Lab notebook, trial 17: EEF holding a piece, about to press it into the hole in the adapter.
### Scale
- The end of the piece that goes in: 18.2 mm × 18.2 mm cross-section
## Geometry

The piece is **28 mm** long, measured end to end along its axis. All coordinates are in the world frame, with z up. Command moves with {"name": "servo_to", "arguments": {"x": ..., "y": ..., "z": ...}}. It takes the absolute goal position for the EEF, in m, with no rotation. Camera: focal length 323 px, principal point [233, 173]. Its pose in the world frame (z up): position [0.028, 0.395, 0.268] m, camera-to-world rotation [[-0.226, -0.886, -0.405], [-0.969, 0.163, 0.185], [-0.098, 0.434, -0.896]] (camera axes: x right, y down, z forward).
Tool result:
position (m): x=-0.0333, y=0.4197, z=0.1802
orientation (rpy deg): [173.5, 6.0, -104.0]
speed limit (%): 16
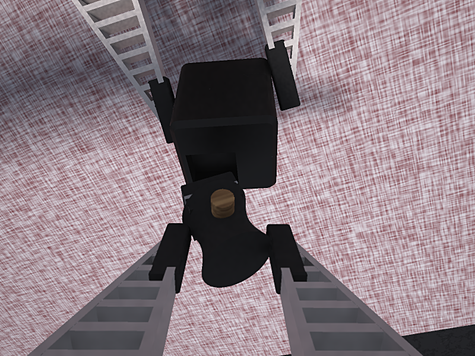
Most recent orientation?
[173.5, 6.0, -104.0]

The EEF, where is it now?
x=-0.0333, y=0.4197, z=0.1802
